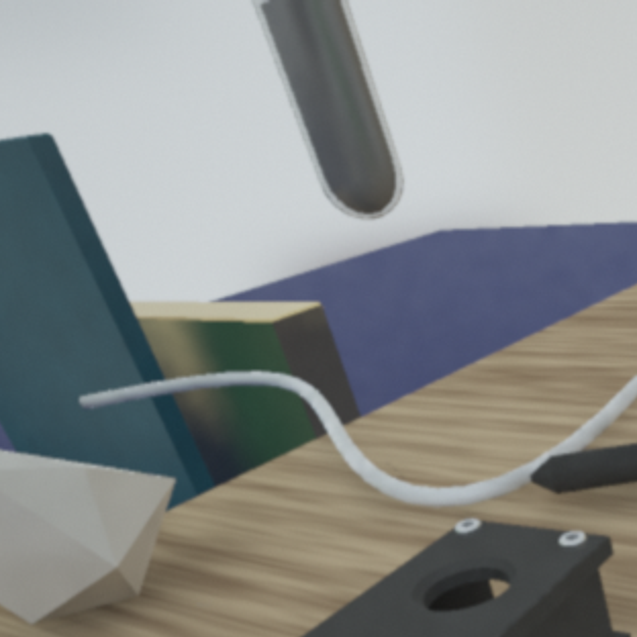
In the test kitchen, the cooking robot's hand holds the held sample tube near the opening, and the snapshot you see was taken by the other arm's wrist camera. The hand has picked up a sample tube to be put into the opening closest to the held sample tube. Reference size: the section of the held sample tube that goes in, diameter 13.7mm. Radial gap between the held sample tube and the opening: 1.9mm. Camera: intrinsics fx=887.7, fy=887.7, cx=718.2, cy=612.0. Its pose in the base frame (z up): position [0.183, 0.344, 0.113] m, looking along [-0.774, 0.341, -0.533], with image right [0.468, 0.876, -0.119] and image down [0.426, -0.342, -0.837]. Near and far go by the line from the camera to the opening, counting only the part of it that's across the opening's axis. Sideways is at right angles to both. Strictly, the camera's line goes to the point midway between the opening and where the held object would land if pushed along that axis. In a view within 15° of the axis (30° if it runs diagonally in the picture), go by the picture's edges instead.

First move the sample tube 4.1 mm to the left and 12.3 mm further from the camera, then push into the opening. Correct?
No. That move goes the wrong way. Tilt the sample tube's tail end 3 deg to the right, pivoting on its tip. Move the sample tube 4.1 mm to the left and 12.3 mm nearer to the camera. Then push it straight in.
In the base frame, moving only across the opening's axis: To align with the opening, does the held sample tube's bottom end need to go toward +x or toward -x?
+x
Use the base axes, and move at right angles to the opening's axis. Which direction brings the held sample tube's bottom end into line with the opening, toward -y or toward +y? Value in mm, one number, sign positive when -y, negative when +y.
5.6
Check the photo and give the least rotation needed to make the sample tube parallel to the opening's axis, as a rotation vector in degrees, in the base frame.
[-3, 0, 0]
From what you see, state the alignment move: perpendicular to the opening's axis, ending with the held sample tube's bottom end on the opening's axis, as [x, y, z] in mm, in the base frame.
[11.7, -5.6, 0.0]
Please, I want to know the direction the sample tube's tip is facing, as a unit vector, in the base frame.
[-0.01, 0.05, -1.00]
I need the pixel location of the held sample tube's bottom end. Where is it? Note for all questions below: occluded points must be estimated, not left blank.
[375, 217]
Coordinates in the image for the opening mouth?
[464, 583]
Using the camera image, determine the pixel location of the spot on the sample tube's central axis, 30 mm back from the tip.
[303, 8]
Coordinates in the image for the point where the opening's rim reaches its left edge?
[420, 595]
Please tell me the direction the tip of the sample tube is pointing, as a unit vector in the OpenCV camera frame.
[0.16, 0.82, 0.55]
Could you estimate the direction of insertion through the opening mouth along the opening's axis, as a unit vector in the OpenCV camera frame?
[0.12, 0.84, 0.53]
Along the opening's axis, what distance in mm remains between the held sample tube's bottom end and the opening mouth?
65.6 mm
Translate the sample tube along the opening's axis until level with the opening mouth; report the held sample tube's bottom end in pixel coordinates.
[476, 551]
